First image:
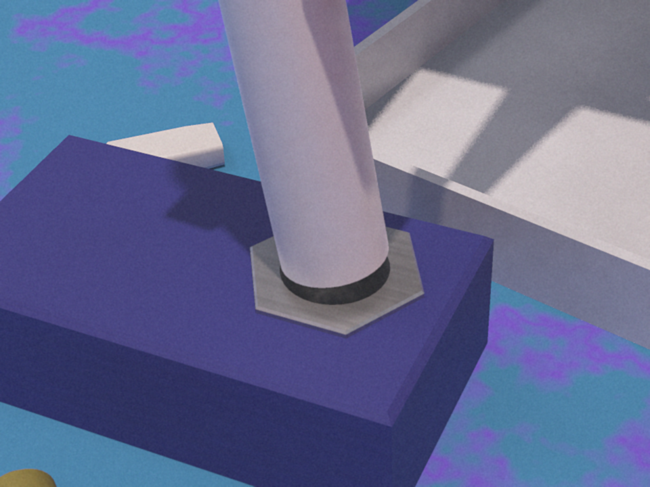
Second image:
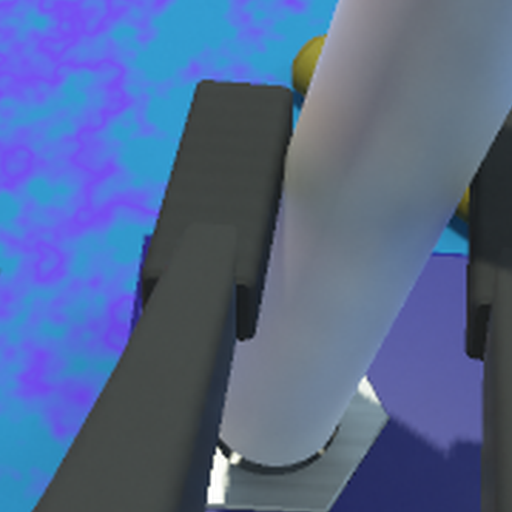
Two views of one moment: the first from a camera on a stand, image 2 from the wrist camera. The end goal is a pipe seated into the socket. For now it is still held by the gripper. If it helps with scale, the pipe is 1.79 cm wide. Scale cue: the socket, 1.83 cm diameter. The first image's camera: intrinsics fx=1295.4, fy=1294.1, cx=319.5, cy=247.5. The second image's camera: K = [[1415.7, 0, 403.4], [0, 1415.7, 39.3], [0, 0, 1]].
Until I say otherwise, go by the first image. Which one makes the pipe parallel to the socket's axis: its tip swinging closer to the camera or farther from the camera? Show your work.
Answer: Tip at (334, 254)
30 mm back along its center line: (301, 93)
If it were straight, that would be at (328, 99)
The difference has a component of 8.7 px farther from the camera
At about 3.64 px/mm, that's 8.7 / 3.64 = 2.4 mm
Its top leans asin(2.4 / 30) = 5° that way, so its tip points closer to the camera
Final answer: farther
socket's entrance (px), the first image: (334, 267)
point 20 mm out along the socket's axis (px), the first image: (331, 169)
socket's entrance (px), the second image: (273, 409)
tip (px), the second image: (274, 399)
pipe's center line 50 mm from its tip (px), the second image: (355, 214)
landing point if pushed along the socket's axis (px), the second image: (273, 409)
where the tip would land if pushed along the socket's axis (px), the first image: (334, 268)
